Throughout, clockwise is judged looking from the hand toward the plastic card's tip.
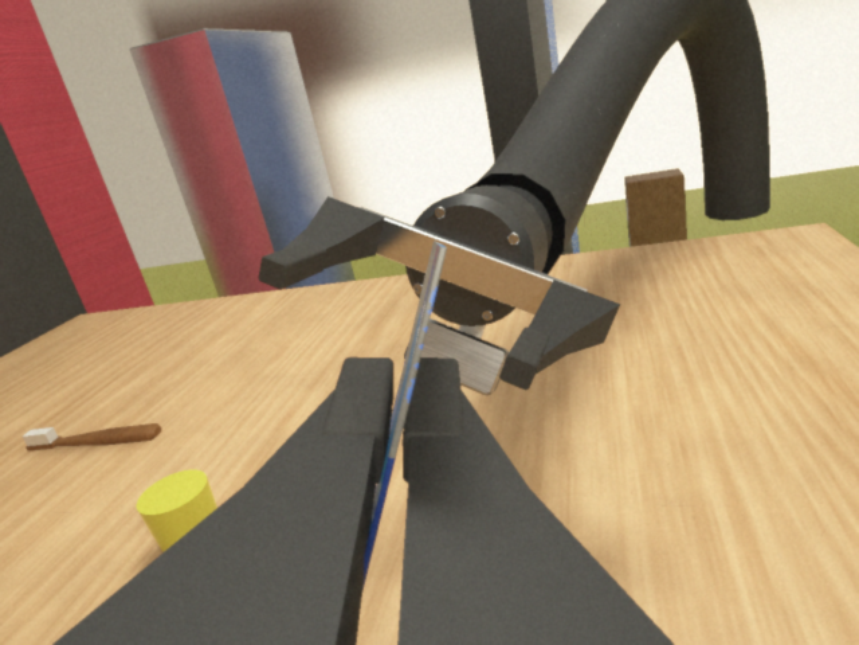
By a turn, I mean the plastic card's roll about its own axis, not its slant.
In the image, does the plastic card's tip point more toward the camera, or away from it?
away
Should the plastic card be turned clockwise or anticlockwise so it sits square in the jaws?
anticlockwise
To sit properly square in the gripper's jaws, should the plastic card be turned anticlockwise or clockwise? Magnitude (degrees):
anticlockwise, 13.1°
